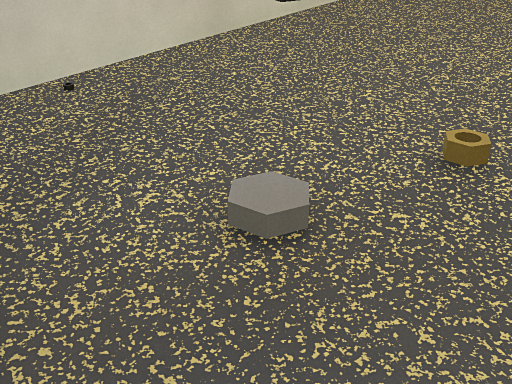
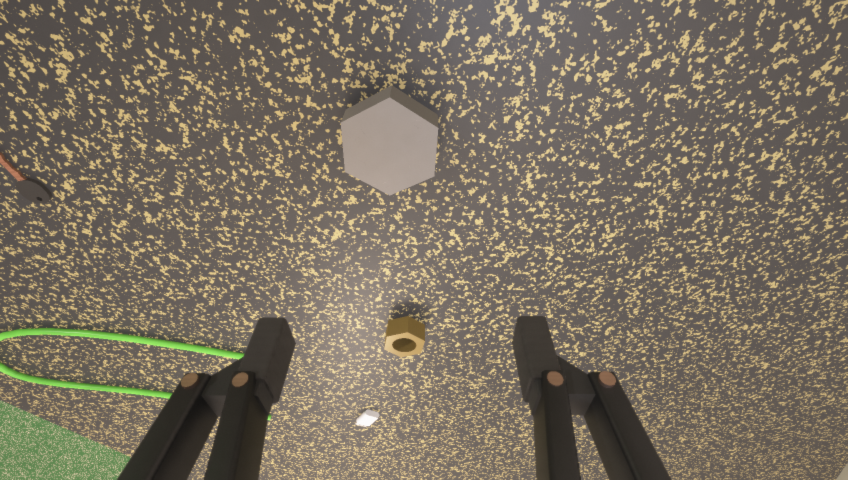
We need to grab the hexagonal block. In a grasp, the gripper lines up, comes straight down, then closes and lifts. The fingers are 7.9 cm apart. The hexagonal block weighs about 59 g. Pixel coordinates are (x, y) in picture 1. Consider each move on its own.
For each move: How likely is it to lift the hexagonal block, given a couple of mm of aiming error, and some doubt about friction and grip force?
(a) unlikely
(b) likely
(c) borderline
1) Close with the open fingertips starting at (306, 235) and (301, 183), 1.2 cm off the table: c
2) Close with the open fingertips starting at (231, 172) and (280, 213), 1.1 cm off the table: a
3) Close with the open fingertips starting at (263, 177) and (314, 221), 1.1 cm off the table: b
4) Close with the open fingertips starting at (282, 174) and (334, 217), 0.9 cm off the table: a
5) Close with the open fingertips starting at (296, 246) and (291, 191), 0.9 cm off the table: a
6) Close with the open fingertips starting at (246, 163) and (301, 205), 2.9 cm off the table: a
